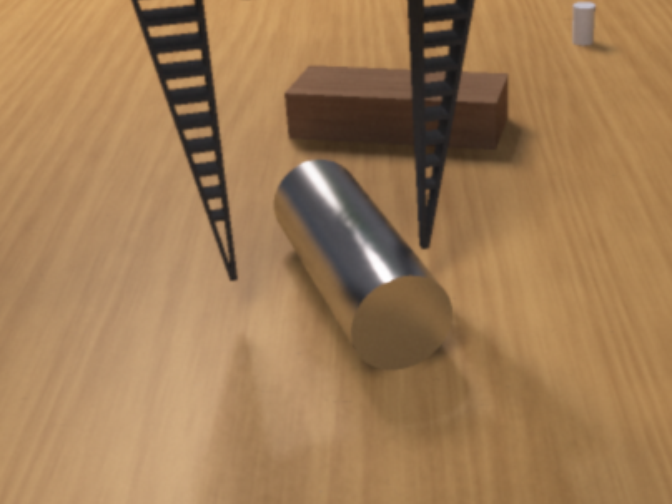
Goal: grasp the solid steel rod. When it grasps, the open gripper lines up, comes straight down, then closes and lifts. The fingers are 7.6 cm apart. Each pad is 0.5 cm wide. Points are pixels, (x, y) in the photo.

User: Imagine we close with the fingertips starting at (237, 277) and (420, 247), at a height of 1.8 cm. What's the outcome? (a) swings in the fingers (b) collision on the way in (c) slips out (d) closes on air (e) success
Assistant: e
